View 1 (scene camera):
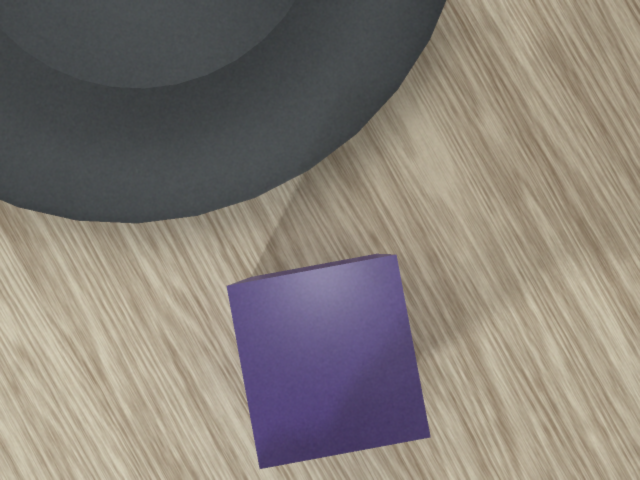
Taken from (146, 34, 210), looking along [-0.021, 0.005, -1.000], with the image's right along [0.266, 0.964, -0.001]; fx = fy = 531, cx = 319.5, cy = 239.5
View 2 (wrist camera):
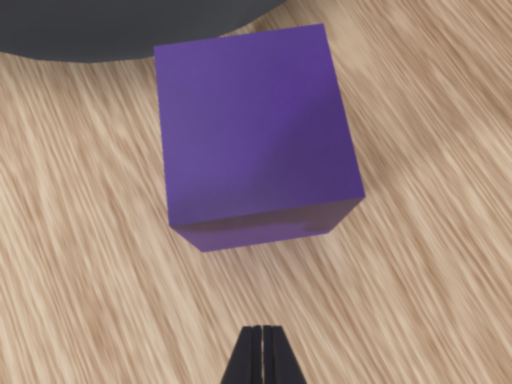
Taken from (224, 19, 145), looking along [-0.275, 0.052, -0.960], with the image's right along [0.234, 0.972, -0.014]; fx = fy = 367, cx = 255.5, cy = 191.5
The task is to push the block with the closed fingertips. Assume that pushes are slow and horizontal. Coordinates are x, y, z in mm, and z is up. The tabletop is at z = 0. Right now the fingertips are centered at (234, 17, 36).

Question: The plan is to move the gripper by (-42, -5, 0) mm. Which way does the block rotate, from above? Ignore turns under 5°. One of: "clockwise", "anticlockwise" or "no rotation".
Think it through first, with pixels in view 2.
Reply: The push goes from (262, 337) to (215, 199).
In view 2, it goes mostly up.
The center of mass is at (254, 154). Projected to the push's height, it's at (253, 144).
The push's line passes left of the center of mass.
Pushing up, left of the center of mass, turns it clockwise.
Answer: clockwise

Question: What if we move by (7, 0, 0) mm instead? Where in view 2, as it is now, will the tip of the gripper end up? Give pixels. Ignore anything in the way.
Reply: (268, 362)

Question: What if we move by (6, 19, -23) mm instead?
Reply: (320, 334)

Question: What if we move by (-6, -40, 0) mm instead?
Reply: (116, 352)

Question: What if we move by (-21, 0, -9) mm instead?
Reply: (246, 267)

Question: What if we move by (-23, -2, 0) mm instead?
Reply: (237, 258)
